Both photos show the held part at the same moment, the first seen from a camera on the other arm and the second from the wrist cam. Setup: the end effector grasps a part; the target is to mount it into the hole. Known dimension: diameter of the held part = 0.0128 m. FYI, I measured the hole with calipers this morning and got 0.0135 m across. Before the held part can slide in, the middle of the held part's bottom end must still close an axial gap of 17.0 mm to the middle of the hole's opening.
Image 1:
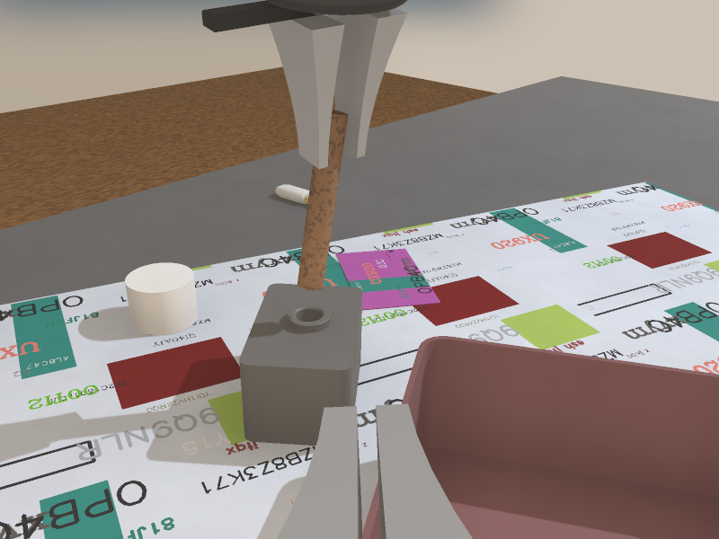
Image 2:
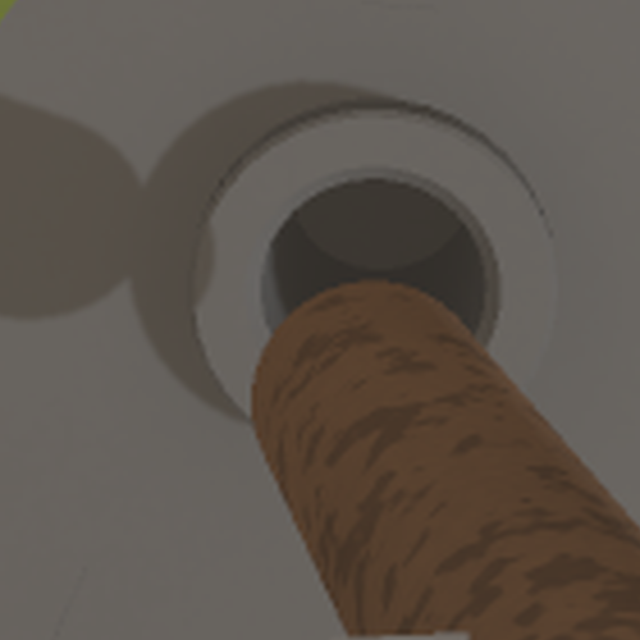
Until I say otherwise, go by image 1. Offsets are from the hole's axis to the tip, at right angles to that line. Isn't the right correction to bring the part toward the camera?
No

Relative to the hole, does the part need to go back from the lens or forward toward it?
Back from the lens, 1.7 mm.

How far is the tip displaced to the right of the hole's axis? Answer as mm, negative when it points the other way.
1.0

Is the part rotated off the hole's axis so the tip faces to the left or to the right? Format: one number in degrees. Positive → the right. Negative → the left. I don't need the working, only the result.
-8

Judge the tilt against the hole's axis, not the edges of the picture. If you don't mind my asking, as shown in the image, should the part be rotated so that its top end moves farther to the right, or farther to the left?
Its top end should move 8° farther to the left.

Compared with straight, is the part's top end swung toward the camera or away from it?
The top end is swung away from the camera.

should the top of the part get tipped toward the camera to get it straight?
yes
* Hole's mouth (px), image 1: [308, 313]
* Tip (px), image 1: [310, 285]
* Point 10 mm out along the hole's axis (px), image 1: [308, 296]
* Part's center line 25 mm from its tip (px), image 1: [317, 236]
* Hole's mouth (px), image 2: [373, 292]
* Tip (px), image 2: [369, 397]
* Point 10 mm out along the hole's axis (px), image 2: [370, 331]
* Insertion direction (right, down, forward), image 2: [-0.09, -0.14, 0.99]
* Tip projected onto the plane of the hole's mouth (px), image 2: [373, 324]
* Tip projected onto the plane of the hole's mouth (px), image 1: [310, 315]

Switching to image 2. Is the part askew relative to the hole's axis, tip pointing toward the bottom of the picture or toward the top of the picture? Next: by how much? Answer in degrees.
1° down
